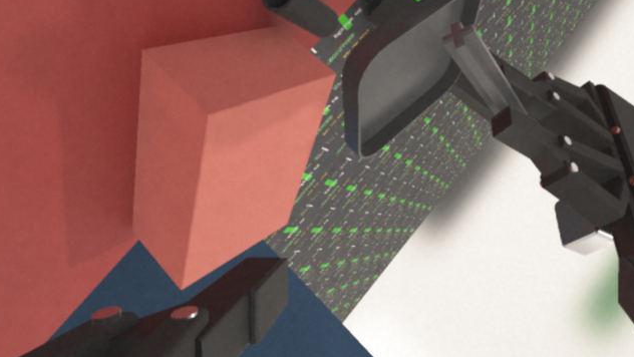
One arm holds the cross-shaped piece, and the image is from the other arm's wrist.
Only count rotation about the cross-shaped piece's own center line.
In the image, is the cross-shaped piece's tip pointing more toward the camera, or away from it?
toward

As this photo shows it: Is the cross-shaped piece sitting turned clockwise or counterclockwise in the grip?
counterclockwise

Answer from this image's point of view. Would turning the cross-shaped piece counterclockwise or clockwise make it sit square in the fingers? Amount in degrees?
4.0° clockwise

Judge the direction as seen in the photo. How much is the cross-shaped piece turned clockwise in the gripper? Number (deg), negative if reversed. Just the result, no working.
-4.0
